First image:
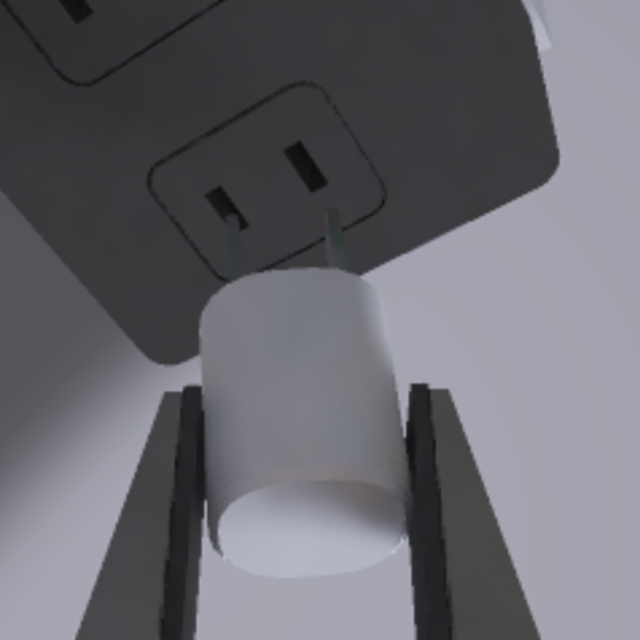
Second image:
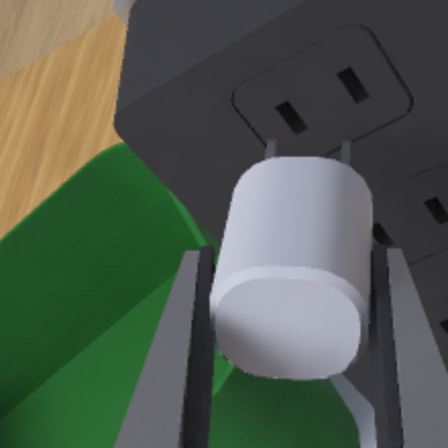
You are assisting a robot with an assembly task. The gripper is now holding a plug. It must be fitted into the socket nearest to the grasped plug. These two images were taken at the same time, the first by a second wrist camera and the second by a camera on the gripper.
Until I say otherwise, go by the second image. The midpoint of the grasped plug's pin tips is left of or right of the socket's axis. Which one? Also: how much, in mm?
left, 3 mm
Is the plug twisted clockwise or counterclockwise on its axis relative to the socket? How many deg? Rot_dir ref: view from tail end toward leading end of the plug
clockwise, 31 degrees
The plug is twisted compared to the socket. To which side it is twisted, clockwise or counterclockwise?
Clockwise
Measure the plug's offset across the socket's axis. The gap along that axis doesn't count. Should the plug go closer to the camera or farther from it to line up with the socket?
Closer
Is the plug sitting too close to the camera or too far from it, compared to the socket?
Too far
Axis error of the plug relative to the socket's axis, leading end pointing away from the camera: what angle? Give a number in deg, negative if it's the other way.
10
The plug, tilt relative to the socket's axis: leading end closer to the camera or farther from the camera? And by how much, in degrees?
farther, 10 degrees
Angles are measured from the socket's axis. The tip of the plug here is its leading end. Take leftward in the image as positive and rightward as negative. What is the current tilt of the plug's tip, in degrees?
-5°
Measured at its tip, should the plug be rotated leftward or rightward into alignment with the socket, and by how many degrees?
Leftward, 5°
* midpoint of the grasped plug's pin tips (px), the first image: (282, 228)
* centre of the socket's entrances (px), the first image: (265, 189)
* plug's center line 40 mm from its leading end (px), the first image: (306, 479)
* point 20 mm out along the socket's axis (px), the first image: (258, 276)
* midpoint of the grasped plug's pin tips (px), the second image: (309, 155)
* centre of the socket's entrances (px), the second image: (322, 102)
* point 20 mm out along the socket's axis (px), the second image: (327, 175)
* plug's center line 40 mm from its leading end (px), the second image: (290, 299)
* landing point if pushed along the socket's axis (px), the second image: (306, 111)
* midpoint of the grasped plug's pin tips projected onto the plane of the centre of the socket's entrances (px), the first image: (285, 176)
